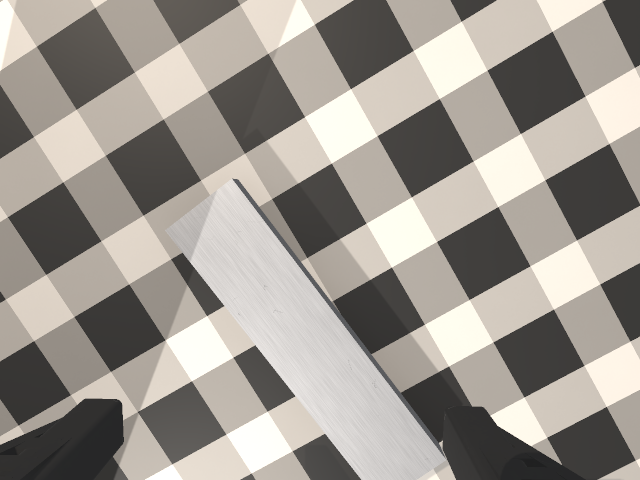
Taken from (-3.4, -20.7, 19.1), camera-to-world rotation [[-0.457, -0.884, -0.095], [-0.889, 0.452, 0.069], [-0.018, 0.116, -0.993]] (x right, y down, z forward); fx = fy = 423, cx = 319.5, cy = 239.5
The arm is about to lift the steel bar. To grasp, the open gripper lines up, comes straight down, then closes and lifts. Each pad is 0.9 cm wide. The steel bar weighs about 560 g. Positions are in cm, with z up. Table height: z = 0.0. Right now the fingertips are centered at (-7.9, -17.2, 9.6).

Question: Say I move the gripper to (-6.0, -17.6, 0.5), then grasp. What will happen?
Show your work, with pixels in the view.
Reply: Open fingertips: (209, 272) and (378, 275)
Their height above the table: 0.5 cm
Way in: a finger hits the steel bar at (203, 278).
Answer: A finger hits the steel bar on the way in.
